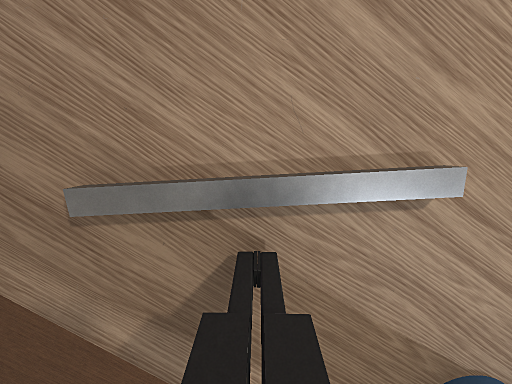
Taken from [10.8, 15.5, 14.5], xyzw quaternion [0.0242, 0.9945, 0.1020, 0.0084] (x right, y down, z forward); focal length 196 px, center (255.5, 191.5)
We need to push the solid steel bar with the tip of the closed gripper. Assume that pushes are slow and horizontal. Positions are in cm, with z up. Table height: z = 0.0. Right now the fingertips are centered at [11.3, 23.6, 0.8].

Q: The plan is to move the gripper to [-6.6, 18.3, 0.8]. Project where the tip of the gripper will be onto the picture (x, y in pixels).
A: [510, 180]

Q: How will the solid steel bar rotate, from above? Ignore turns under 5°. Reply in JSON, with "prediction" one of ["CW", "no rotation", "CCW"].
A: {"prediction": "no rotation"}

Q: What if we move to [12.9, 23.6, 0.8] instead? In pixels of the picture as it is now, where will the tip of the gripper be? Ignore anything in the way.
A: [236, 259]

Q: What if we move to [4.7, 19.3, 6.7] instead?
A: [405, 236]

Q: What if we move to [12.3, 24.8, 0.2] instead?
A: [246, 269]

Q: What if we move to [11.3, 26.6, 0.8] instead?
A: [259, 292]

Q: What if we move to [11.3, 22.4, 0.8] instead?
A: [256, 244]

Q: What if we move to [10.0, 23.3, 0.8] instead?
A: [273, 254]
